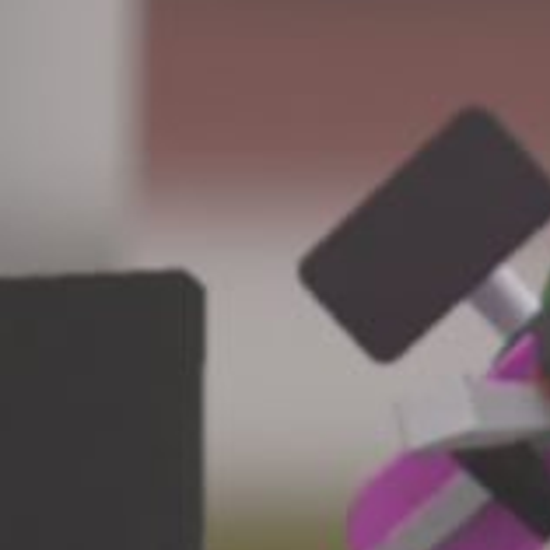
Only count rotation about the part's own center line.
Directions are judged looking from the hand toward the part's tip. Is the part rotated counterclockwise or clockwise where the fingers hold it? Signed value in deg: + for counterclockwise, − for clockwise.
+23

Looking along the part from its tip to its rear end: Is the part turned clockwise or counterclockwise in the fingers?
clockwise

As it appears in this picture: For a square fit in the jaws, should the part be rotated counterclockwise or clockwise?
counterclockwise

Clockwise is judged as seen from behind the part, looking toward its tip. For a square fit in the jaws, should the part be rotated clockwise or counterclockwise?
clockwise
